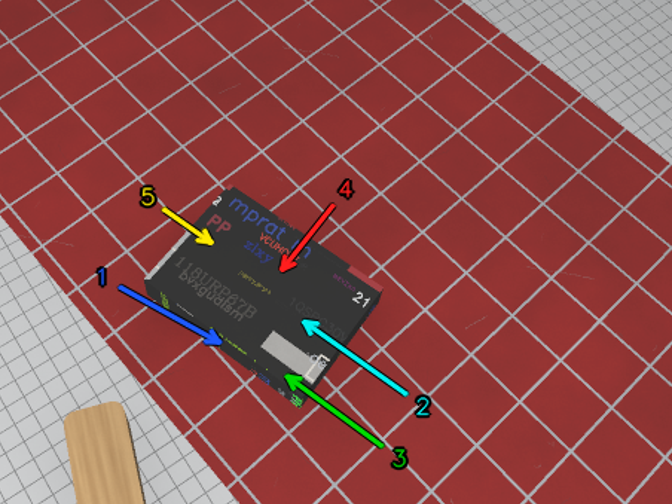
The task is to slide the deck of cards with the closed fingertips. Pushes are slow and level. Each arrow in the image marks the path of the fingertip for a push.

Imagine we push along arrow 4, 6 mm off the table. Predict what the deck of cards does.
It slides along with almost no turn.
